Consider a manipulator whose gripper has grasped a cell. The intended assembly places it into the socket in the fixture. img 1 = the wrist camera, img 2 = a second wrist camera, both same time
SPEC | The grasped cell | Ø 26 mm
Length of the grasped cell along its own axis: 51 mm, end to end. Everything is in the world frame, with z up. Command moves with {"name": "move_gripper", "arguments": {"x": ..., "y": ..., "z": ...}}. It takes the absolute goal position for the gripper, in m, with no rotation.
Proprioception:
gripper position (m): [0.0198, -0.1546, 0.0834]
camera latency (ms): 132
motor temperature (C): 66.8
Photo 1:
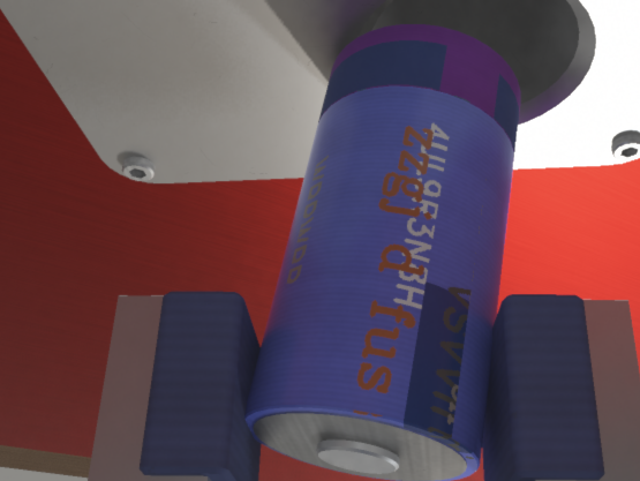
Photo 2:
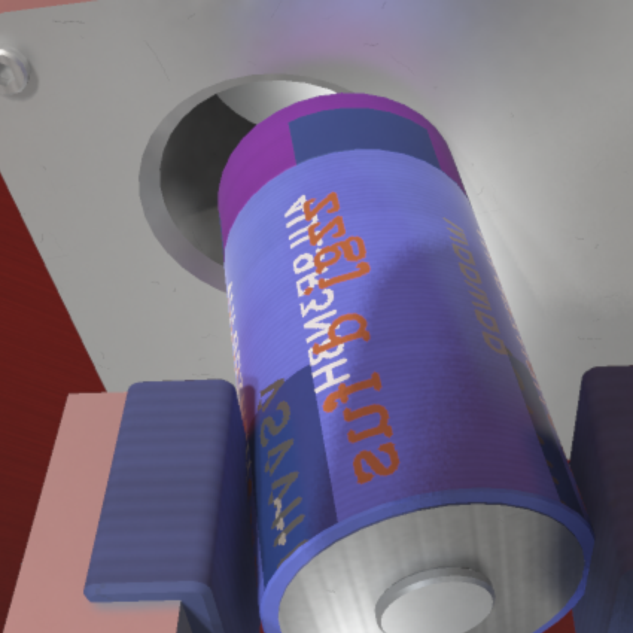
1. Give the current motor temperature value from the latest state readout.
66.8 C
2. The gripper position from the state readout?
[0.0198, -0.1546, 0.0834]
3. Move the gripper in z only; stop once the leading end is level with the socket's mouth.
{"name": "move_gripper", "arguments": {"x": 0.0198, "y": -0.1546, "z": 0.0803}}
